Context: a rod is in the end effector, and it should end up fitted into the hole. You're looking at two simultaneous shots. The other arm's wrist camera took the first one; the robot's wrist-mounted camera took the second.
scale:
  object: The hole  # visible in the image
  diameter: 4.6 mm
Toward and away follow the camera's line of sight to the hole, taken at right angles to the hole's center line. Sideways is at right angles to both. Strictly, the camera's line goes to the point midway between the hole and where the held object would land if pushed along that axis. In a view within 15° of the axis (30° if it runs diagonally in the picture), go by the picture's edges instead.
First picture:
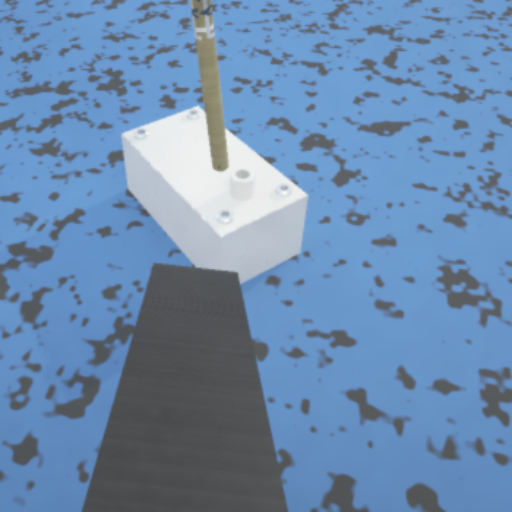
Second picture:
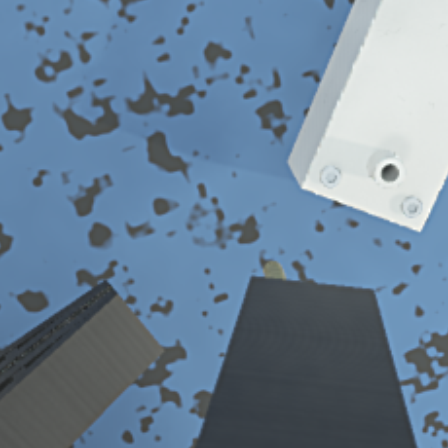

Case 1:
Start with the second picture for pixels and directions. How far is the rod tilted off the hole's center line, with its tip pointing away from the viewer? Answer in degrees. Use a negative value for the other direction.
6.3

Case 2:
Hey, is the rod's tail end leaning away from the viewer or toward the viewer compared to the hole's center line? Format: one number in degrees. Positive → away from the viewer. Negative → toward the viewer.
-6.3
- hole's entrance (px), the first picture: [242, 174]
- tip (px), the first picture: [221, 168]
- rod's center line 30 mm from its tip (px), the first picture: [206, 50]
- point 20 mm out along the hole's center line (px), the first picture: [244, 120]
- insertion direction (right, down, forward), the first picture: [0.03, 0.77, 0.64]
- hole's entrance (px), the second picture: [390, 173]
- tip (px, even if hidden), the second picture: [272, 269]
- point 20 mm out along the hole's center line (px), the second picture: [412, 197]
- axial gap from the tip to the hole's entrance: 28.0 mm
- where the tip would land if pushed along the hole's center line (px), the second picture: [259, 226]
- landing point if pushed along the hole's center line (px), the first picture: [220, 250]

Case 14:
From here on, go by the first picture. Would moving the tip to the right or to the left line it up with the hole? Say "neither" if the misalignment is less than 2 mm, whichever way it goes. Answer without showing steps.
right
